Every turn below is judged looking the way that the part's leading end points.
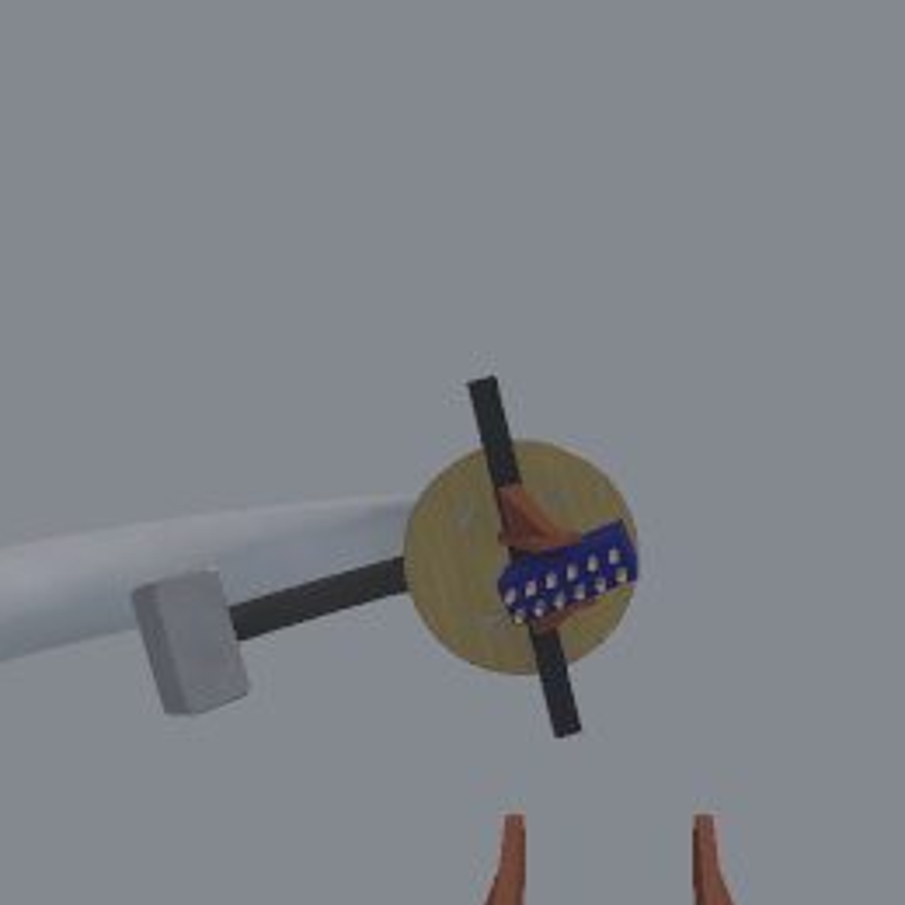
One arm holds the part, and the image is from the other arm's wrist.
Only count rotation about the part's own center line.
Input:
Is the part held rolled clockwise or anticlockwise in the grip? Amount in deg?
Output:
clockwise, 9 deg

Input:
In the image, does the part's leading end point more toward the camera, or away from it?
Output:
toward

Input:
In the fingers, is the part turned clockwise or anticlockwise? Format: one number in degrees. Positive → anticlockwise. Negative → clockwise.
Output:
-9
